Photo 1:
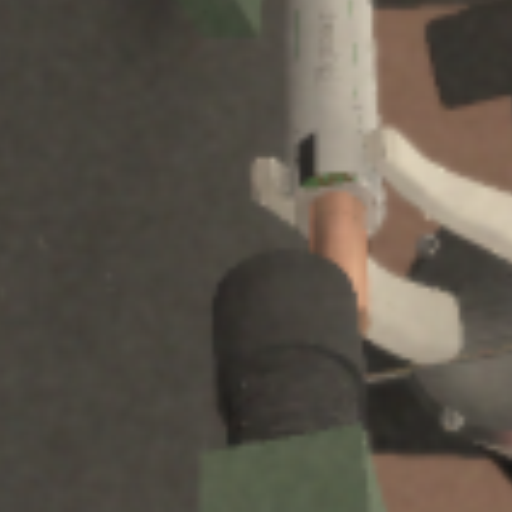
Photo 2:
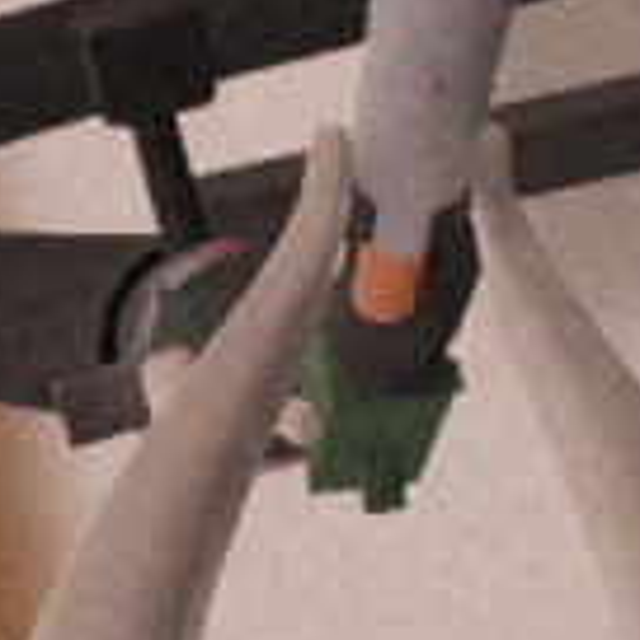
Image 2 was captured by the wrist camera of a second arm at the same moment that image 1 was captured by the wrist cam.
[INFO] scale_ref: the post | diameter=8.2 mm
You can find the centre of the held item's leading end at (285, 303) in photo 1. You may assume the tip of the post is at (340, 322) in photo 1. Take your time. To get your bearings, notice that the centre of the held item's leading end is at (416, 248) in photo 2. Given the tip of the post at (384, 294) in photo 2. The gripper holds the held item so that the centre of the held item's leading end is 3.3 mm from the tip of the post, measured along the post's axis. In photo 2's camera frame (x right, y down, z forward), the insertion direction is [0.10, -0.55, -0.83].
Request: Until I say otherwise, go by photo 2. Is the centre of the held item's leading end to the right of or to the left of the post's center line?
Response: right
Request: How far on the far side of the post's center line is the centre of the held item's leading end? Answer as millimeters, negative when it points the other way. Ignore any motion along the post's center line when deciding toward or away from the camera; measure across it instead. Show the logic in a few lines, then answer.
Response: Photo 2: leading end at (416, 248), post at (384, 294)
Photo 1: leading end at (285, 303), post at (340, 322)
Let g be the gap along the axis, d the offset away from photo 2's camera, and s the offset to the right in photo 2
s ≈ 2.9 mm
In photo 2 it looks -7.0 mm out along the axis: 0.45 g - 0.89 d + 0.01 s = -7.0
In photo 1 it looks -2.8 mm out along the axis: 0.69 g - 0.63 d + 0.36 s = -2.8
Solving: g = 3.0 mm, d = 9.4 mm
Answer: +9.4
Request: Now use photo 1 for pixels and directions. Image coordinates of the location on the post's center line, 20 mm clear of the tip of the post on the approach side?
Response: (344, 430)
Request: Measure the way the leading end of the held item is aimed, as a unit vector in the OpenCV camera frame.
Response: [-0.05, -0.79, 0.61]
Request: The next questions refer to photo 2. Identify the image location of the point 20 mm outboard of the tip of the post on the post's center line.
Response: (371, 356)
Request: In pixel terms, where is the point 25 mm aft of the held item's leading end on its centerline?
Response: (392, 326)
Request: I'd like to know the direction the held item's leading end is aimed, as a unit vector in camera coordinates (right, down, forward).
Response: [0.14, -0.56, -0.82]
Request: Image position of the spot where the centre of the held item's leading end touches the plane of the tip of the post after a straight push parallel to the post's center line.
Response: (419, 236)
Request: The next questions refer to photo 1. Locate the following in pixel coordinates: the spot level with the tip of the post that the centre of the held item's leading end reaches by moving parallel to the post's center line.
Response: (284, 286)
